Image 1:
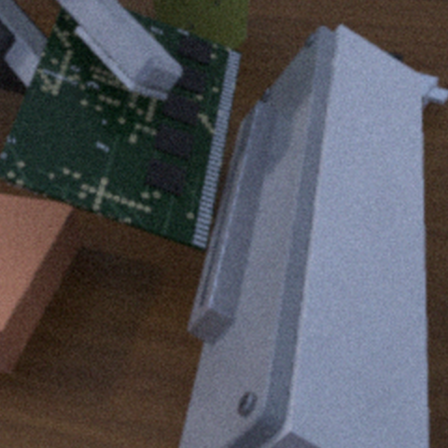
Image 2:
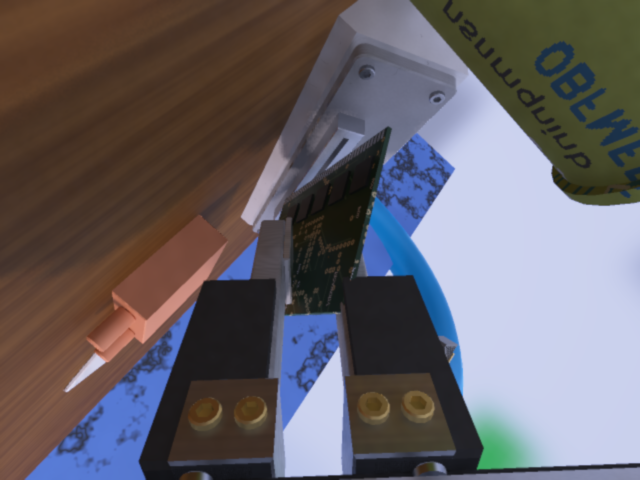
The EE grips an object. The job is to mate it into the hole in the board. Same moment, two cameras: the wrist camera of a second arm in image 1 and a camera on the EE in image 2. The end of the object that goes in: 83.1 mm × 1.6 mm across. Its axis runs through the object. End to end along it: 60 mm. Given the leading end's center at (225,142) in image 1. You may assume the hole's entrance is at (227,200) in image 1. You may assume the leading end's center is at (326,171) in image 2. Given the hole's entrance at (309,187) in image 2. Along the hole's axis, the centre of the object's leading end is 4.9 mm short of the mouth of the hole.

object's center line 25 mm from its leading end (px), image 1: (146,113)
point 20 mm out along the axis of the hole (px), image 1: (165,164)
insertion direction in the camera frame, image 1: [0.85, 0.51, 0.15]
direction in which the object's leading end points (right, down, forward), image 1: [0.93, 0.34, 0.12]
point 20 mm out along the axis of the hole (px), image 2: (305,227)
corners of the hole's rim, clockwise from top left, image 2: (342,139), (347,141), (286,219), (282,219)
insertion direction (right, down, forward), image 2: [0.07, -0.93, 0.36]
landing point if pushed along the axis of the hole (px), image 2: (327,160)
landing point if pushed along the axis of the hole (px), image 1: (238,150)
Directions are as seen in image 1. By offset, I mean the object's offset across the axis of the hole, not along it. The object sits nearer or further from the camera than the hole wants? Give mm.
Further, 21 mm.
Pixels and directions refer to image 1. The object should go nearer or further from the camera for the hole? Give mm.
Nearer, 21 mm.
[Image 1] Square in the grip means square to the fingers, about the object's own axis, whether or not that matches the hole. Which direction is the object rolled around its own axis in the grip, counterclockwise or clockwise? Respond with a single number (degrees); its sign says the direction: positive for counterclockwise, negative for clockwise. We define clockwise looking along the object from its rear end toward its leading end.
-27.2
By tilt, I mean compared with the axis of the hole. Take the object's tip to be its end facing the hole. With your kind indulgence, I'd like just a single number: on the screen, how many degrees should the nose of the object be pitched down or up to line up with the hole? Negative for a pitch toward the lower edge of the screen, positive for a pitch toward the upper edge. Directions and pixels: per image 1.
-10.7°
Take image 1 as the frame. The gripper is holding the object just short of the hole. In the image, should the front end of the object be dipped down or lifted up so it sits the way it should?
down
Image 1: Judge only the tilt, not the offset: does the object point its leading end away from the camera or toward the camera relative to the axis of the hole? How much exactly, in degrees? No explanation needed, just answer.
toward, 1.2°
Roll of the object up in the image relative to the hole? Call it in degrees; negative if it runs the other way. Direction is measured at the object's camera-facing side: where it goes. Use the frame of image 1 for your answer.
-7.9
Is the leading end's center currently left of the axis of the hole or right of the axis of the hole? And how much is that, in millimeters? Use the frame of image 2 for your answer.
right, 7 mm
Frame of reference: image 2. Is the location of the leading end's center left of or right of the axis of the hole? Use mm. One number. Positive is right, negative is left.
7
